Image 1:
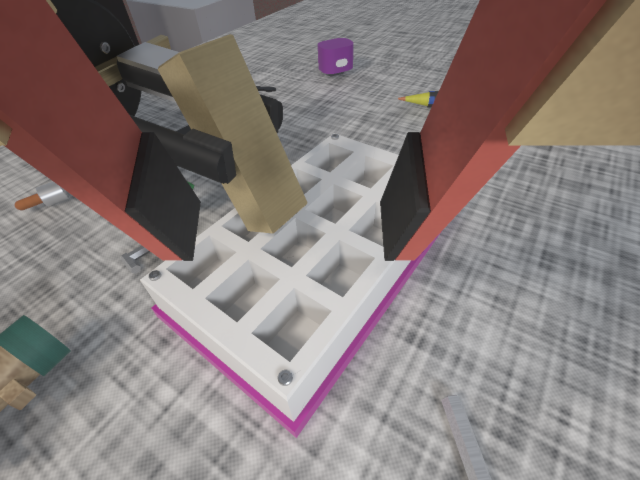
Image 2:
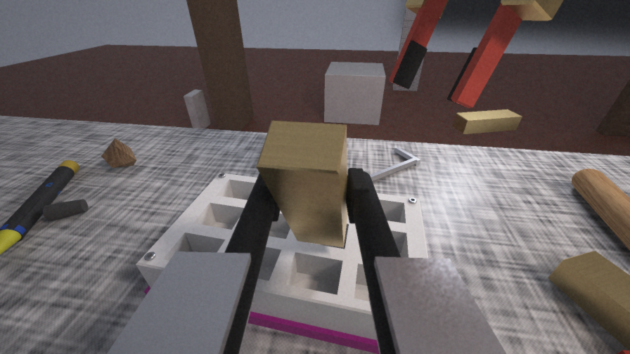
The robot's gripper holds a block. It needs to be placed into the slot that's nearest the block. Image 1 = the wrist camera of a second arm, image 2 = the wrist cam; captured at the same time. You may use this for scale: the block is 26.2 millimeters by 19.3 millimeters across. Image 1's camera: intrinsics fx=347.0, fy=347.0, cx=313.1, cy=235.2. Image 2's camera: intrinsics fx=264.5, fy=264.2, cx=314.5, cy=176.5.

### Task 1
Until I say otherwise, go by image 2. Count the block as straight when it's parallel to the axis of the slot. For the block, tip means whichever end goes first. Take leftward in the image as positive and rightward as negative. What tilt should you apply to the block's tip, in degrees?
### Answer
5°
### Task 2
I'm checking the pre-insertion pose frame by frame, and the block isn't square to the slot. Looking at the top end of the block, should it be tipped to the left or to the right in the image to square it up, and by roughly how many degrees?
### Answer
To the right, about 5°
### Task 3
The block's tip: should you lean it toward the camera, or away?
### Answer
toward
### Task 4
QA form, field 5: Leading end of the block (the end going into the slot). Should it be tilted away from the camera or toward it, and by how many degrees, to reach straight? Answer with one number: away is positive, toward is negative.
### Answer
-24°
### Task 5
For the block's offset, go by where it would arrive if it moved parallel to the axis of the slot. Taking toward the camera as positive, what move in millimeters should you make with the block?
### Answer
-7.9 mm
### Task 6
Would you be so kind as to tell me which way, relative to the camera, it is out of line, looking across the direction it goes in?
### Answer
Toward the camera
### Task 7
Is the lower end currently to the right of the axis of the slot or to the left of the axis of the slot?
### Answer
left
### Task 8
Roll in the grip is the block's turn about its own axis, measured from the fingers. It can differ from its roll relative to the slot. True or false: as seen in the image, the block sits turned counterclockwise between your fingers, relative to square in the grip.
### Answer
False
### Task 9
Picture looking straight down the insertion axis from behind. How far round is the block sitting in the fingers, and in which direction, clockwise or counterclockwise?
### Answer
9° clockwise
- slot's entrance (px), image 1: (293, 241)
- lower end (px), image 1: (278, 218)
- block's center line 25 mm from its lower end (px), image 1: (256, 173)
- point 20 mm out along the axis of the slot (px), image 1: (289, 211)
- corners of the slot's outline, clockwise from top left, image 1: (260, 248), (295, 217), (326, 233), (291, 267)
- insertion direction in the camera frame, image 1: [0.05, 0.70, 0.72]
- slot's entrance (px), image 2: (324, 232)
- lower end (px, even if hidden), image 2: (323, 228)
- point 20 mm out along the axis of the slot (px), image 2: (325, 208)
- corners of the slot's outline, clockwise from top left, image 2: (307, 217), (348, 224), (344, 249), (299, 241)
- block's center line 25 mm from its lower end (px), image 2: (318, 210)
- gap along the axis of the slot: 12.0 mm
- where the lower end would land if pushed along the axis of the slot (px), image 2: (322, 242)
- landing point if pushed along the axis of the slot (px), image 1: (281, 234)
